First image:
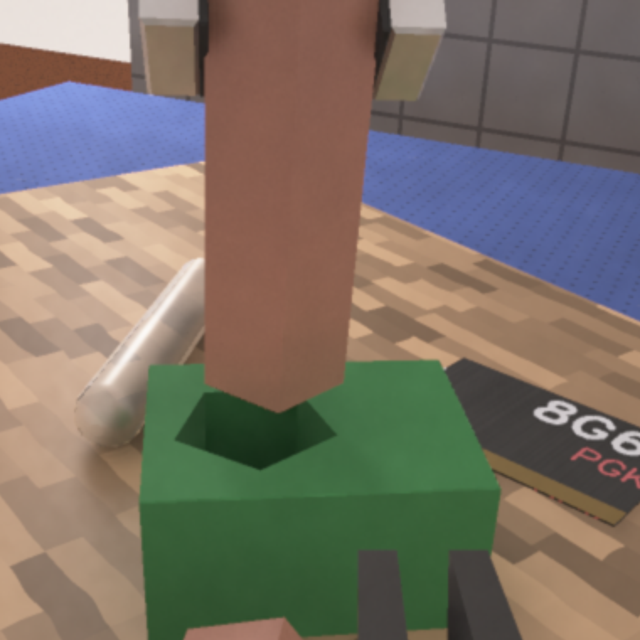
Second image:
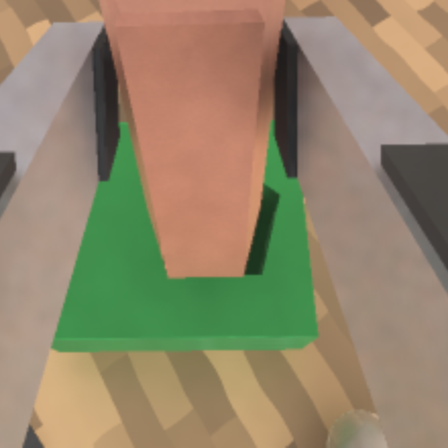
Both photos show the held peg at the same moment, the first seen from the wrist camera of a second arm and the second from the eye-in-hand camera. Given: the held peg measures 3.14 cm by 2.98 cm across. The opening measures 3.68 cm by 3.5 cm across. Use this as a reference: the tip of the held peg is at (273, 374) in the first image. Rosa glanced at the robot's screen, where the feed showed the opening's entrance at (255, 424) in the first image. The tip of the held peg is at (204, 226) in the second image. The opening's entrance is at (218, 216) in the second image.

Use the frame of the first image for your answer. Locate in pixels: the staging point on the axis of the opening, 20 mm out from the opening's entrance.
(255, 346)
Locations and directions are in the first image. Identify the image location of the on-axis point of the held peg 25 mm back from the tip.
(277, 278)
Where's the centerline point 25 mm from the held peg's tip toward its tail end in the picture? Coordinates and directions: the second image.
(202, 190)
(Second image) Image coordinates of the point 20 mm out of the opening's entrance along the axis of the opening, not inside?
(220, 197)
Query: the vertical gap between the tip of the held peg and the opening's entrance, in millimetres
10.1 mm
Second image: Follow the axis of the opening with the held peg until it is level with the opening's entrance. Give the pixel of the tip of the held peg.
(204, 234)
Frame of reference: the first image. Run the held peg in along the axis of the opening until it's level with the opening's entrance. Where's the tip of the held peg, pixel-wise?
(272, 412)
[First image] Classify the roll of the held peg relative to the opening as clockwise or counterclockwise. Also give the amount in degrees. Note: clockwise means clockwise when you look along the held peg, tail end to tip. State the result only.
0 degrees
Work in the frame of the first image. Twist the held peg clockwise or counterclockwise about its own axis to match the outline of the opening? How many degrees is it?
0 degrees
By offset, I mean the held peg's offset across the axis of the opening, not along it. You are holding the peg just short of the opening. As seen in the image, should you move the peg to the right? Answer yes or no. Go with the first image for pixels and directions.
No
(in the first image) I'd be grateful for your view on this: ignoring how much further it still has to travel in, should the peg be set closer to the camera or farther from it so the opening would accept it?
closer
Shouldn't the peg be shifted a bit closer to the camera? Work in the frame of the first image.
Yes
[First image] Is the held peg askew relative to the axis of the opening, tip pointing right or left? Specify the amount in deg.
Left, 2 degrees
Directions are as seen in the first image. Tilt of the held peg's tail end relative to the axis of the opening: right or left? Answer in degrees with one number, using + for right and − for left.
+2
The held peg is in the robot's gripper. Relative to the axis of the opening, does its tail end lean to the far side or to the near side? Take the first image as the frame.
Near side
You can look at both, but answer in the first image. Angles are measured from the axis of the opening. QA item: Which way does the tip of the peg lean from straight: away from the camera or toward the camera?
The tip leans 6° away from the camera.
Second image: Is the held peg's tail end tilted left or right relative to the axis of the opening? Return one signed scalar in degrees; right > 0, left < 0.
-1
